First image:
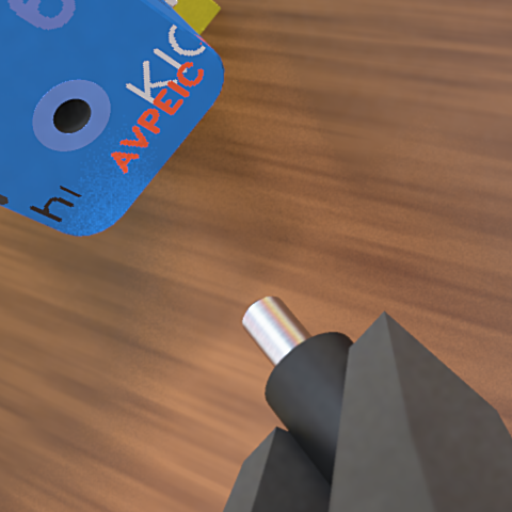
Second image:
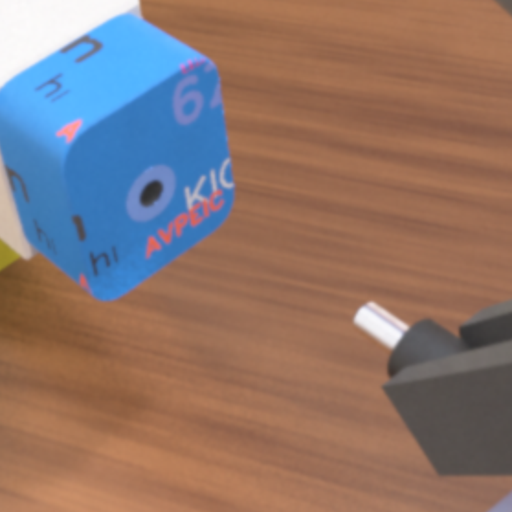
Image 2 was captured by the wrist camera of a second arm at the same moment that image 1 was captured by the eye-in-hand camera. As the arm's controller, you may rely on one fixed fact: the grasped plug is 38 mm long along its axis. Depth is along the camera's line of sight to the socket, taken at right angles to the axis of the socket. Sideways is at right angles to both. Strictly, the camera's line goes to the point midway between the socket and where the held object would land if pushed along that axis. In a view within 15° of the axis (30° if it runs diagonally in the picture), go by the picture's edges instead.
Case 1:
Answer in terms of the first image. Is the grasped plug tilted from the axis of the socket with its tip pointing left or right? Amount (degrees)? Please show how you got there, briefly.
Tip at [259, 310]
10 mm back along its center line: [305, 366]
If it were straight, that would be at [305, 366]
The difference has a component of 0.0 px right
At about 9.05 px/mm, that's 0.0 / 9.05 = 0.0 mm
Its rear end leans asin(0.0 / 10) = 0° that way
=> 0°

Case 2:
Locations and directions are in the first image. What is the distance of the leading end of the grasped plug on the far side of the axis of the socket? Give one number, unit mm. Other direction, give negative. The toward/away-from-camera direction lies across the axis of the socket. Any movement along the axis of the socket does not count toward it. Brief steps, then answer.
The first image: tip at [259, 310], socket at [72, 116]
The second image: tip at [361, 314], socket at [151, 193]
Let g be the gap along the axis, d the offset away from the first image's camera, and s the offset to the right in the first image
s ≈ 3.1 mm
In the first image it looks 29.7 mm out along the axis: 0.63 g + 0.77 d - 0.01 s = 29.7
In the second image it looks -4.0 mm across the axis (down is positive): 0.75 d - 0.66 s = -4.0
Solving: g = 50.4 mm, d = -2.6 mm
=> -2.6
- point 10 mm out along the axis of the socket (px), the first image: [101, 153]
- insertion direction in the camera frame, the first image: [-0.56, -0.62, 0.55]
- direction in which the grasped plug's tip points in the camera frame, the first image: [-0.56, -0.62, 0.55]
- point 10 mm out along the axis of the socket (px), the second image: [186, 218]
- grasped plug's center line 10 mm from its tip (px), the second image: [407, 346]
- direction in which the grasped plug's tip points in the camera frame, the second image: [-0.63, -0.46, 0.63]
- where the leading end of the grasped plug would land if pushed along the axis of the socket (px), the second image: [165, 177]
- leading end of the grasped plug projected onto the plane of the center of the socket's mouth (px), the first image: [80, 91]
